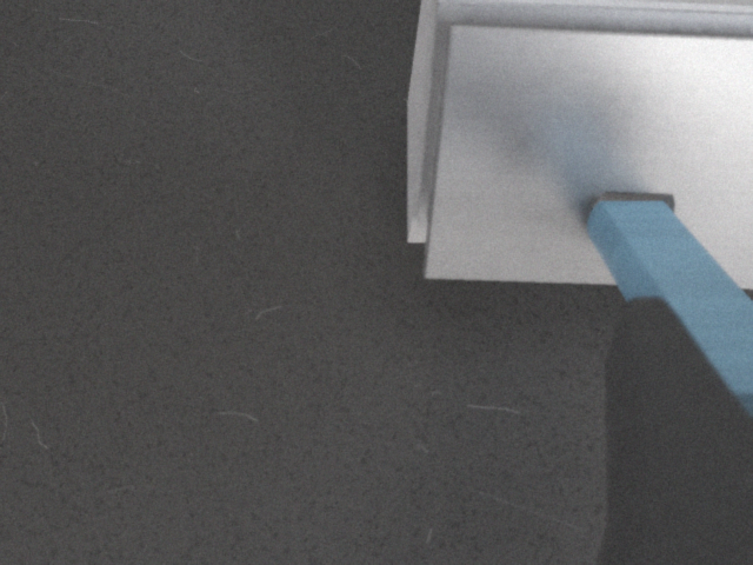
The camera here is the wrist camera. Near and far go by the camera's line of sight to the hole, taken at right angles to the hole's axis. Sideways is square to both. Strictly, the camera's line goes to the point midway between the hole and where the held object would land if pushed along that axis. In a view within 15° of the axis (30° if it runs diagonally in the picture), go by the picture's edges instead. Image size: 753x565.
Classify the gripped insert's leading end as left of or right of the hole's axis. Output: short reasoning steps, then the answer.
Tip at [625, 220], hole at [630, 216]
Gap along the axis ≈ 2.2 mm
Pushed straight in, it lands at [622, 215]
Its miss has a component of 6.3 px left
Scale that way ≈ 5.27 px/mm
Offset = 6.3 / 5.27 = 1.2 mm
Answer: left

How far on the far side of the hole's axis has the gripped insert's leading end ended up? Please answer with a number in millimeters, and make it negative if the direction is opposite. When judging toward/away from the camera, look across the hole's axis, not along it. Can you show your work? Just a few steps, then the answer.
Tip at [625, 220], hole at [630, 216]
Gap along the axis ≈ 2.2 mm
Pushed straight in, it lands at [622, 215]
Its miss has a component of 5.5 px closer to the camera
Scale that way ≈ 3.97 px/mm
Offset = 5.5 / 3.97 = 1.4 mm
Answer: -1.4

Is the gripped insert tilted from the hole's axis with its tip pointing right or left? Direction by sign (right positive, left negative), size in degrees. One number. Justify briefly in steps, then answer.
Tip at [625, 220]
30 mm back along its center line: [691, 310]
If it were straight, that would be at [691, 310]
The difference has a component of 0.0 px right
At about 6.76 px/mm, that's 0.0 / 6.76 = 0.0 mm
Its tail end leans asin(0.0 / 30) = 0° that way
Answer: 0

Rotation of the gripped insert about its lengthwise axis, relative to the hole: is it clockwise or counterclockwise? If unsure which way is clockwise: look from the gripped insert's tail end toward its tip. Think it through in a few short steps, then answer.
Across its tip, its midline runs from [588, 220] to [663, 220]
Matched to the hole, that would run from [588, 219] to [663, 222]
So it's rolled about 2° counterclockwise
Answer: counterclockwise
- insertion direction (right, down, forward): [0.00, -0.58, 0.82]
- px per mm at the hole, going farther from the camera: 4.0
